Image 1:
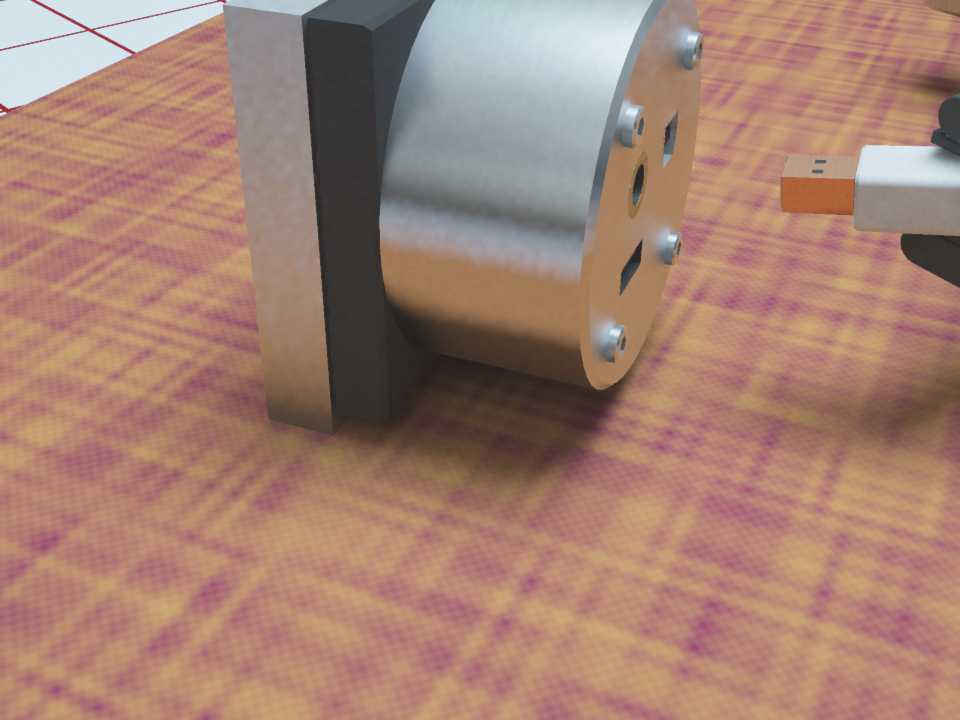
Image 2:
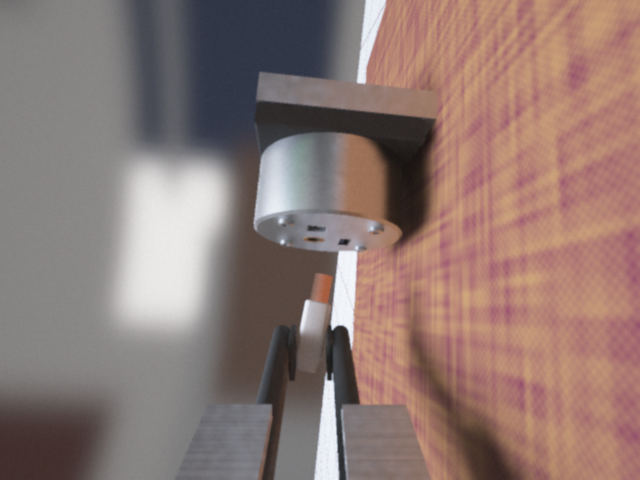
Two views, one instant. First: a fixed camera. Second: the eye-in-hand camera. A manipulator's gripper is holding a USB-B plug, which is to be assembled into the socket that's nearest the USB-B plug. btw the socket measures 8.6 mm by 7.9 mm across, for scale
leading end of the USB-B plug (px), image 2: (324,275)
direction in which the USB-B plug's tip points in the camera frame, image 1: [-0.93, -0.09, 0.36]
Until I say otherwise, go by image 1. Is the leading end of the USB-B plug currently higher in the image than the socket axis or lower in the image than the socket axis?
lower
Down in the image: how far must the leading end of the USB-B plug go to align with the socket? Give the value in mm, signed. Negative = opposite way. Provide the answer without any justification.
-4
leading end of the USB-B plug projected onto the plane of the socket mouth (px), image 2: (326,230)
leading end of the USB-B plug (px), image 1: (783,185)
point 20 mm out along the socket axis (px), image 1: (786,158)
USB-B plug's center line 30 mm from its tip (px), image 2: (310,347)
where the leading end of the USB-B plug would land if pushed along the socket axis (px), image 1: (666,165)
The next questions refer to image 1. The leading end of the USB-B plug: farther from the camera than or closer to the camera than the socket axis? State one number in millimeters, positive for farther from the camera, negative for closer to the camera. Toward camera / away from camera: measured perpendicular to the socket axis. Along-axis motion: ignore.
1
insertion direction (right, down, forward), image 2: [0.06, -0.97, 0.25]
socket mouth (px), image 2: (316,228)
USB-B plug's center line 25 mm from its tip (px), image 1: (942,190)
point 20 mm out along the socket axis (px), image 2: (313,274)
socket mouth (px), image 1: (669,140)
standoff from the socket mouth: 20 mm
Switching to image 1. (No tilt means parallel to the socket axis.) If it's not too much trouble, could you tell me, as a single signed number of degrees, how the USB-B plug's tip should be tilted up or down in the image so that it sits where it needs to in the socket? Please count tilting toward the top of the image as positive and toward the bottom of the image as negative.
+7.4°
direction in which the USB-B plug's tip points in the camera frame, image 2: [0.19, -0.94, 0.28]
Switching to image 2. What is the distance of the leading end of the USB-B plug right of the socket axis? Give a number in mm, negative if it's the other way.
4
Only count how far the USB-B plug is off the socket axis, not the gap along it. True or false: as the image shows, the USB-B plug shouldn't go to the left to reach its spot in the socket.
False
